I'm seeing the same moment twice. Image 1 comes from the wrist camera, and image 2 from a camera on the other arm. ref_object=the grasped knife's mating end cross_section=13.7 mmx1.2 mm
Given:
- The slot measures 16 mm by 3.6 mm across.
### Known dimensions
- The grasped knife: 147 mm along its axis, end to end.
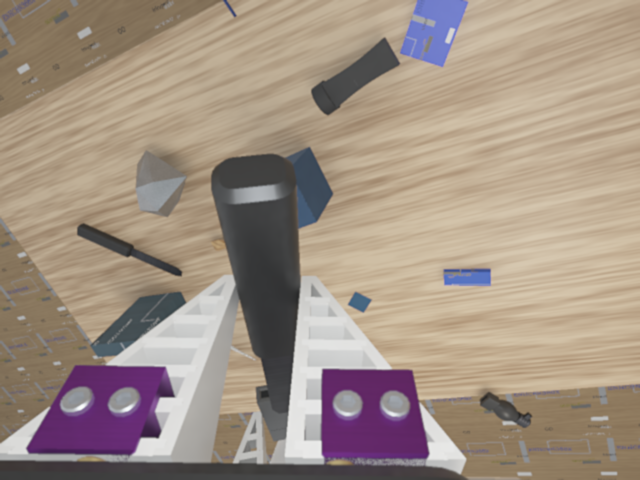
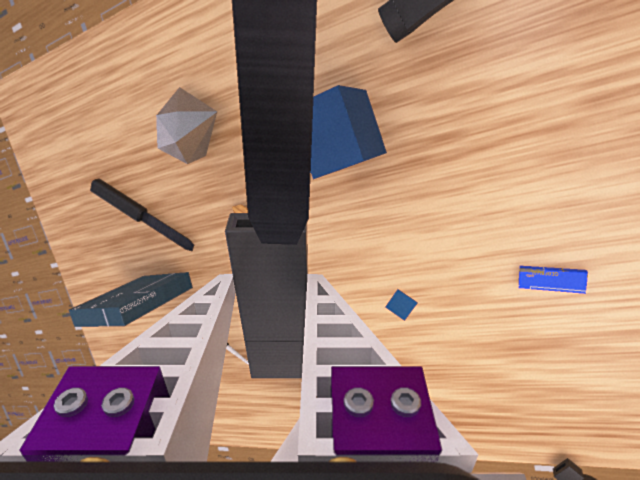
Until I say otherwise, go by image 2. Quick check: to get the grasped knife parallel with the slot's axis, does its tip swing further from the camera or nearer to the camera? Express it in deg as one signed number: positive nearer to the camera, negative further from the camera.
+1
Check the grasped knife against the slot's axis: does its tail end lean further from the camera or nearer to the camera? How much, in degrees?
nearer, 1 degree
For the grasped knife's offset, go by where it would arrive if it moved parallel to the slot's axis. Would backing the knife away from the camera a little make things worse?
No
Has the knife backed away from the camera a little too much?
No
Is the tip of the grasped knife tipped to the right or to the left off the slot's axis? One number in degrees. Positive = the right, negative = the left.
-3
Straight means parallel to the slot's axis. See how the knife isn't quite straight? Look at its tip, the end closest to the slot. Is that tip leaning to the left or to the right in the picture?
Left
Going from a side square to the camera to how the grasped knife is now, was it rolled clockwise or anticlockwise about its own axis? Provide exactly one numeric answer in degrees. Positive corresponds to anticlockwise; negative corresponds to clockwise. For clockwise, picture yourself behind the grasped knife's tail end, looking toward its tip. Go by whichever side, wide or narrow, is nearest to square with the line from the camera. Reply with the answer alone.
-5
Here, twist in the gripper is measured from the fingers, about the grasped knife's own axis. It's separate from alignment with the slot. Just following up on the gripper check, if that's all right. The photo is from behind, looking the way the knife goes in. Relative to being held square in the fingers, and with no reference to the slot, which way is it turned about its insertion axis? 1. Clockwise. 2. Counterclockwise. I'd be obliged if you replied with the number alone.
2
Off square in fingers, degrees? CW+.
-10°
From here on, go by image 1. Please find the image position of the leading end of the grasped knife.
(287, 411)
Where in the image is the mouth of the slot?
(277, 391)
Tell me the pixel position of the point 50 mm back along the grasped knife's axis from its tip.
(281, 367)
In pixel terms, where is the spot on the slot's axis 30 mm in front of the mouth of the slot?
(269, 365)
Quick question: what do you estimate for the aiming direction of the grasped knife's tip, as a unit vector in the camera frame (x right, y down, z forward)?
[-0.01, 0.64, 0.77]
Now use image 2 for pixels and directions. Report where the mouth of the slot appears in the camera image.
(266, 221)
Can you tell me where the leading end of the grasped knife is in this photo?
(279, 243)
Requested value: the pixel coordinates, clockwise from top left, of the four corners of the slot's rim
(237, 217), (297, 217), (297, 225), (235, 225)
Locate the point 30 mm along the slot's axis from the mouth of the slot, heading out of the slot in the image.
(255, 109)
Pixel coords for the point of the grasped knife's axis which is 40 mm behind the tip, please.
(276, 71)
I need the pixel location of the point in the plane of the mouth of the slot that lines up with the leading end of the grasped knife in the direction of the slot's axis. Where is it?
(279, 249)
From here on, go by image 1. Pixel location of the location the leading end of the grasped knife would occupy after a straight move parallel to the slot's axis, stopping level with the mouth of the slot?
(288, 413)
